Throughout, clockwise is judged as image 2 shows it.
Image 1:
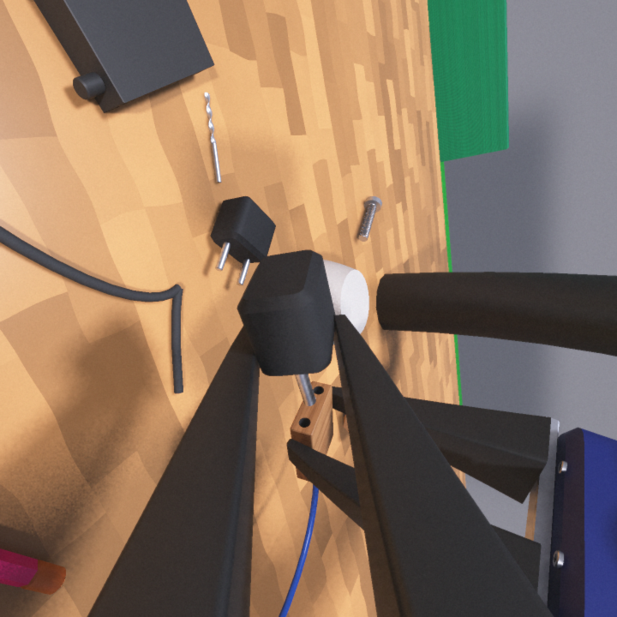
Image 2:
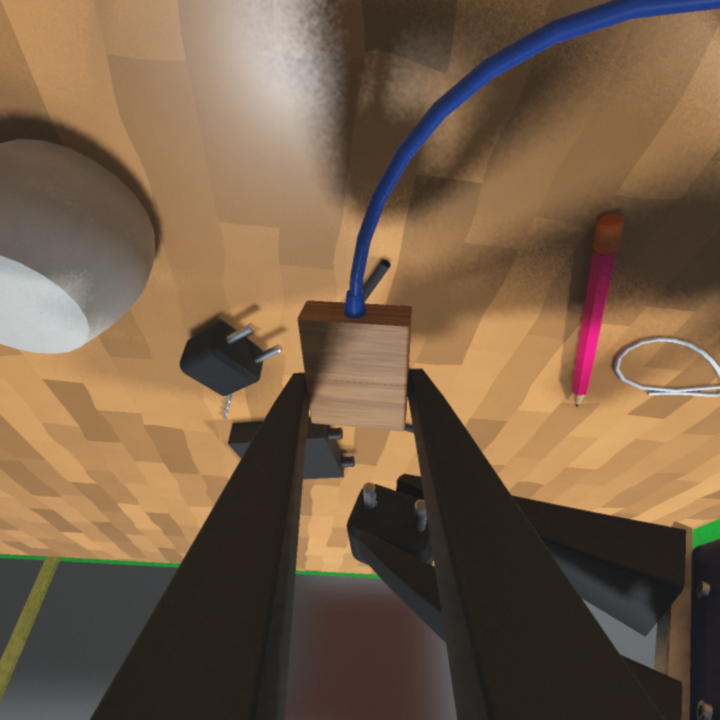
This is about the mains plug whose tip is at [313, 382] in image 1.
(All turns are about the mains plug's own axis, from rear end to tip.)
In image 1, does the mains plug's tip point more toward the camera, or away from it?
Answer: Away

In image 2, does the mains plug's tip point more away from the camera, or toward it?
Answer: Toward

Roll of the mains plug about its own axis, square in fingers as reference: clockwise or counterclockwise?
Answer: Counterclockwise
